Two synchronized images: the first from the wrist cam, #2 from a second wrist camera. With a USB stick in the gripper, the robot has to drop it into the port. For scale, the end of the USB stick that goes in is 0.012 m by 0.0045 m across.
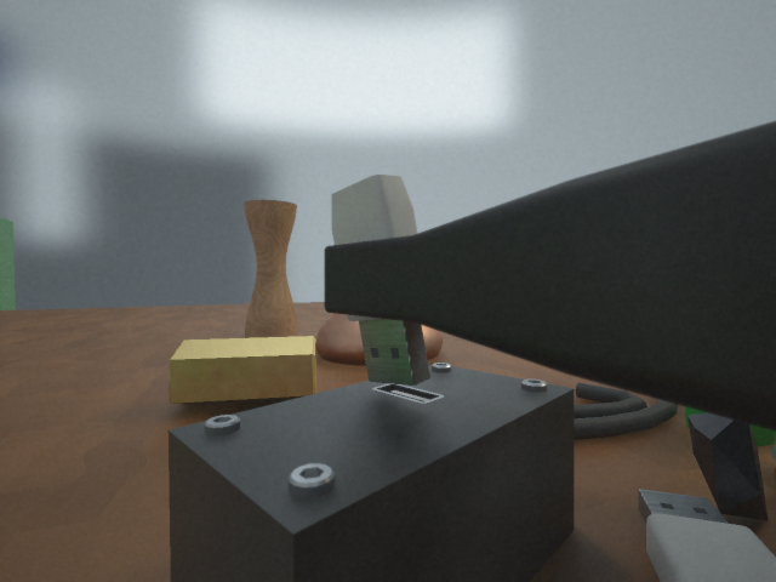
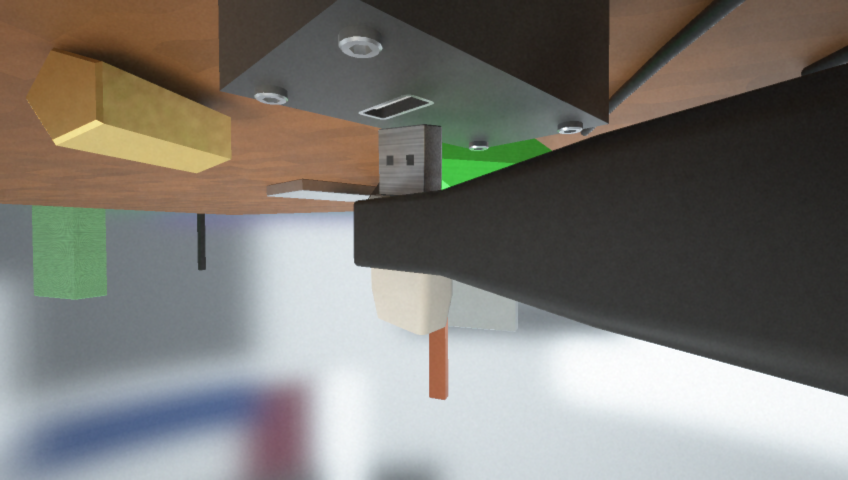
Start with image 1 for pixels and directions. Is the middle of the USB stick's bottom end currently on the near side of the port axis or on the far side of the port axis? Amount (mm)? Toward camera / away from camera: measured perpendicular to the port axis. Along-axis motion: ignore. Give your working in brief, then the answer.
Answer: Image 1: leading end at [398, 380], port at [407, 392]
Image 2: leading end at [408, 127], port at [394, 108]
Let g be the gap along the axis, d the offset away from image 1's camera, and s the offset to the right in image 1
s ≈ -1.5 mm
In image 1 it looks 2.1 mm out along the axis: 0.96 g + 0.27 d = 2.1
In image 2 it looks 2.5 mm across the axis (right is positive): -1.0 d - 0.05 s = 2.5
Solving: g = 2.9 mm, d = -2.4 mm
Answer: 2.4 mm to the near side
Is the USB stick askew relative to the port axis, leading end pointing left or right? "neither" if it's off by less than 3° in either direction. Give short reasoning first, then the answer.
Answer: Leading end at [398, 380]
30 mm back along its center line: [371, 218]
If it were straight, that would be at [397, 215]
The difference has a component of 26.7 px left
At about 5.5 px/mm, that's 26.7 / 5.5 = 4.9 mm
Its rear end leans asin(4.9 / 30) = 9° that way, so its leading end points right
Answer: Right
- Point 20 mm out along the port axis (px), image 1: [406, 286]
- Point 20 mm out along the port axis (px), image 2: [395, 224]
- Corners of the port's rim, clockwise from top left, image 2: [361, 112], [408, 95], [430, 102], [383, 118]
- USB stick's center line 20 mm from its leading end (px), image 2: [410, 239]
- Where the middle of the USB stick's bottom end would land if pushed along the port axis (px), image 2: [408, 110]
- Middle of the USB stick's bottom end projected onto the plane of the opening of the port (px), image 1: [398, 396]
